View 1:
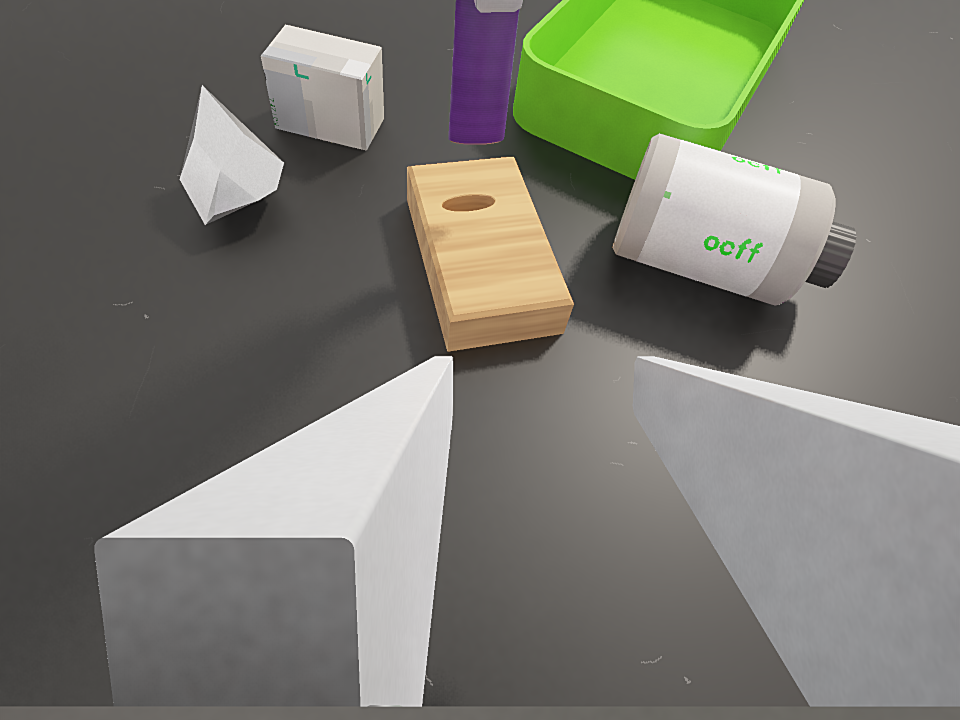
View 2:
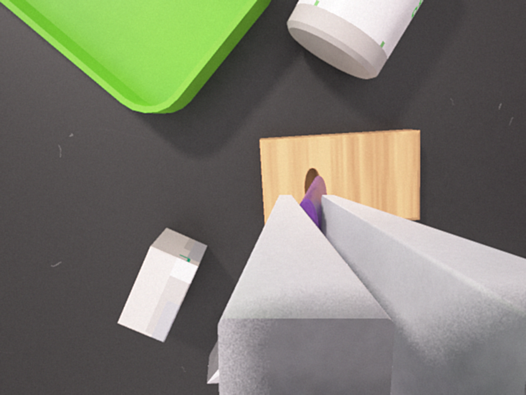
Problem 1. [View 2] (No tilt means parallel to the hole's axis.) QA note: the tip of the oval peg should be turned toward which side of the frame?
Left

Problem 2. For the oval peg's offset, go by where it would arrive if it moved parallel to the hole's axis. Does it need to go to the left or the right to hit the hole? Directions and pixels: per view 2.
right

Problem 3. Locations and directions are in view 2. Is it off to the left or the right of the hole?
left

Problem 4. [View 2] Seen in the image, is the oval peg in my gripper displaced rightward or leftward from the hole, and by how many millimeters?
Leftward, 0.7 mm

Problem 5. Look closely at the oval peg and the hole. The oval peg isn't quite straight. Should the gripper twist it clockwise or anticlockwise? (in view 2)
anticlockwise

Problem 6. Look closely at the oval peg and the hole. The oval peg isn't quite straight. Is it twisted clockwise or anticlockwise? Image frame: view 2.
clockwise

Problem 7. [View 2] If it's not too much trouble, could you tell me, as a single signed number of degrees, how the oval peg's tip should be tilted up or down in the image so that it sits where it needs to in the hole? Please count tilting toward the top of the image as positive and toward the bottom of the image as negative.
+2°

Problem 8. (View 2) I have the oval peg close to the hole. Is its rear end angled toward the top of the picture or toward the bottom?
Top
